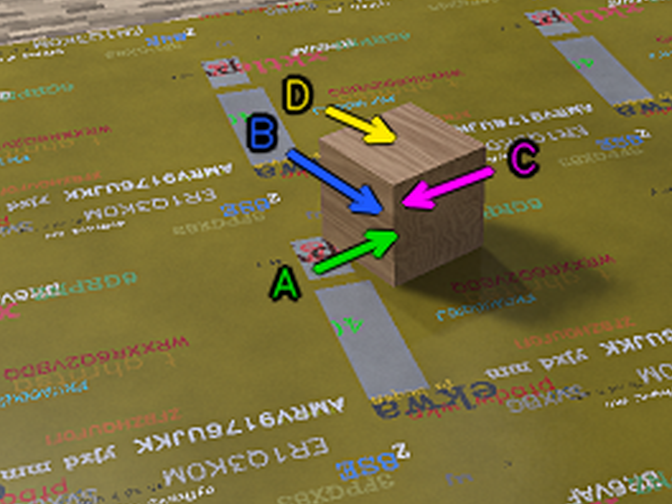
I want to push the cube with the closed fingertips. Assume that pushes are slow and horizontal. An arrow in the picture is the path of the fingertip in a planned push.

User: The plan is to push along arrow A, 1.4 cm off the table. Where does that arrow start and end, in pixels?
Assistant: From (317, 269) to (391, 236)

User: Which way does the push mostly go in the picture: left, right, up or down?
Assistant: right

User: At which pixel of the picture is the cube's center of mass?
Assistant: (401, 192)

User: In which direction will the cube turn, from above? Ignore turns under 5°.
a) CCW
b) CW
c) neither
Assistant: a
